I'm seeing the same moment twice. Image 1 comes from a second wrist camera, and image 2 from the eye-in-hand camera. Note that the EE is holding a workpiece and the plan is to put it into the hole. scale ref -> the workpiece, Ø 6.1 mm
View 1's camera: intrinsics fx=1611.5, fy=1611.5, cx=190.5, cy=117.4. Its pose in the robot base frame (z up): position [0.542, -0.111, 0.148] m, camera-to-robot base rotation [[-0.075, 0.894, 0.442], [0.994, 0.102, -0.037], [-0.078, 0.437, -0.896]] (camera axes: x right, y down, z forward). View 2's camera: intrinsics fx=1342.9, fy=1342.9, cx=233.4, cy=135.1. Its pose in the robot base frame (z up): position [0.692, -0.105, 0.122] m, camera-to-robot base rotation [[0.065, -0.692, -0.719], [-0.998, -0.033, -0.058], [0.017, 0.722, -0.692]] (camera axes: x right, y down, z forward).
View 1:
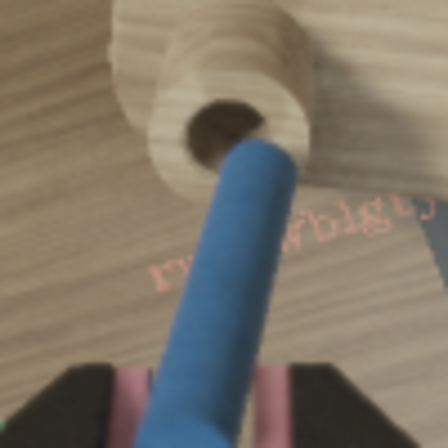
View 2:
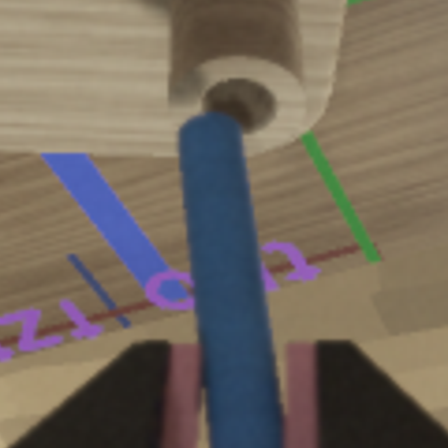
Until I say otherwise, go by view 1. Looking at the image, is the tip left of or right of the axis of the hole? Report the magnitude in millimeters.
Right, 2.8 mm
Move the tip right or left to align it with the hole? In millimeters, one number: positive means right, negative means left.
-2.8
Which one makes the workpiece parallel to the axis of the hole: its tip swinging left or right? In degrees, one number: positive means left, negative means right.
5
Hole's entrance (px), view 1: (228, 141)
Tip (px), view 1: (259, 173)
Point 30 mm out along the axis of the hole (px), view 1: (202, 348)
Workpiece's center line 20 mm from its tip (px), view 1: (223, 310)
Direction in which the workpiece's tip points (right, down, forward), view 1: [0.16, -0.44, 0.88]
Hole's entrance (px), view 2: (237, 107)
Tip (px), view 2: (209, 135)
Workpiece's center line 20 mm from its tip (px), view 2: (231, 307)
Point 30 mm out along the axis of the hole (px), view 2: (244, 371)
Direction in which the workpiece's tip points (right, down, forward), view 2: [-0.10, -0.71, 0.69]
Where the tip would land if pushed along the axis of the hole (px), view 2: (209, 103)
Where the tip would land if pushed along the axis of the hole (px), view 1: (262, 149)
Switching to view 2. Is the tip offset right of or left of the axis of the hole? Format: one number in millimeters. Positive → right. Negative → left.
-2.7
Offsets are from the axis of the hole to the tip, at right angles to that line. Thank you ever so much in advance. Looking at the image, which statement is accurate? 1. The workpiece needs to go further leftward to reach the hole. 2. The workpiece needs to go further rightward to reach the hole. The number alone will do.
2
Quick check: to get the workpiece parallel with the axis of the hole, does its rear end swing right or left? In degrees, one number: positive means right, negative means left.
-5
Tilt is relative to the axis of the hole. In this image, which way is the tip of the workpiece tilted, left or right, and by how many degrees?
Left, 5 degrees
